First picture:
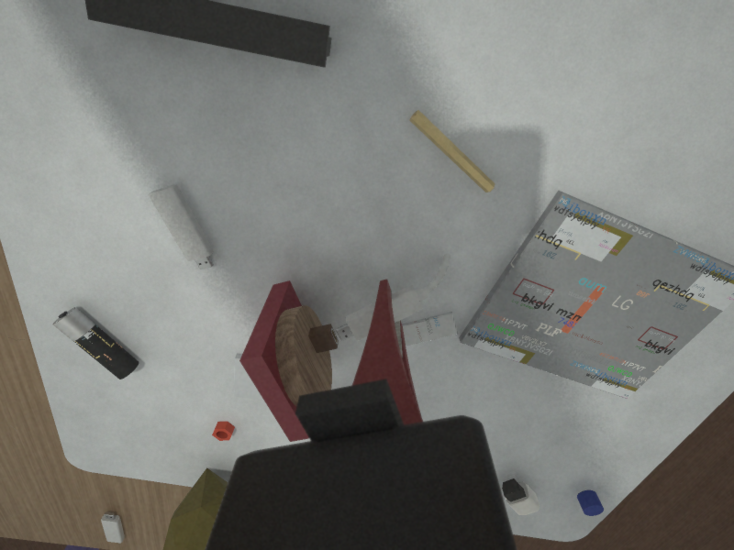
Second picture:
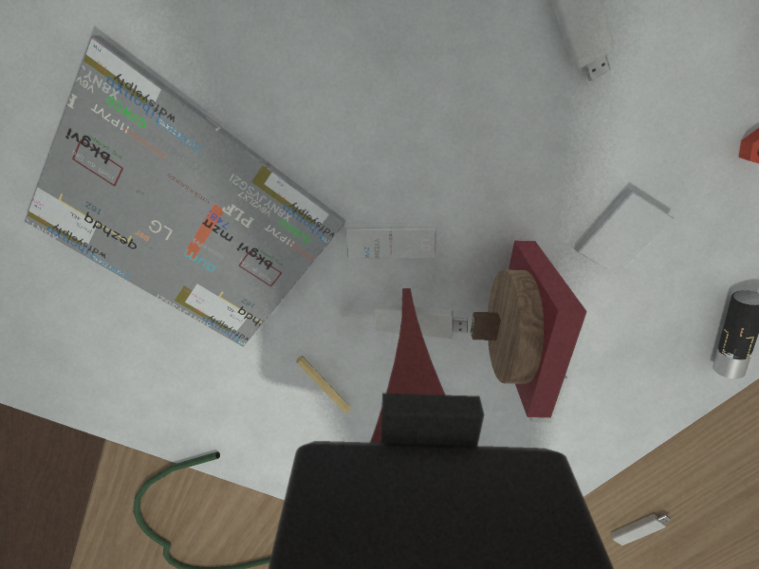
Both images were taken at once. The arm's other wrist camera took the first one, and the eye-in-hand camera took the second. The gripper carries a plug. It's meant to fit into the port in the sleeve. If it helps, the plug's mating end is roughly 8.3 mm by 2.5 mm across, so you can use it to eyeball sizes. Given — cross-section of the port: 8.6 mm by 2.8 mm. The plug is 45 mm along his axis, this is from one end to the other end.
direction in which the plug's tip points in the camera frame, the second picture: [0.96, 0.07, -0.28]

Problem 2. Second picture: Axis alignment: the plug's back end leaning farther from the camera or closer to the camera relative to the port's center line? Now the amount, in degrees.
farther, 15.3 deg

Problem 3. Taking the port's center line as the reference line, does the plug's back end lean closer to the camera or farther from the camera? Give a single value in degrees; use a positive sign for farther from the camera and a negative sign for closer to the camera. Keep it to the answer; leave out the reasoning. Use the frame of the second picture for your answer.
15.3
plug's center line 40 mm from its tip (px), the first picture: [408, 301]
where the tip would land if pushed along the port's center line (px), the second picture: [472, 325]
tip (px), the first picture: [338, 335]
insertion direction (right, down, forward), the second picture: [1.00, 0.03, -0.02]
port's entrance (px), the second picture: [472, 325]
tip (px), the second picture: [467, 325]
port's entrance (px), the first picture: [334, 336]
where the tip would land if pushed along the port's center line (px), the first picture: [334, 336]

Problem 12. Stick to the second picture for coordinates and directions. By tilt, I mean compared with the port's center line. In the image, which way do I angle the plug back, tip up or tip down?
Tip up

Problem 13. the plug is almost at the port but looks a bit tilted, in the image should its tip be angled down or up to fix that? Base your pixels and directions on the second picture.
its tip should be angled up.
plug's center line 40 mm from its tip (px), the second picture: [387, 318]

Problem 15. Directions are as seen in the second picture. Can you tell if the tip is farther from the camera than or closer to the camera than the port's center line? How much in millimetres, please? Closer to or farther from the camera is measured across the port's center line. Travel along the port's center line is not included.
0.0 mm
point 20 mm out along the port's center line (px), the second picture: [430, 324]
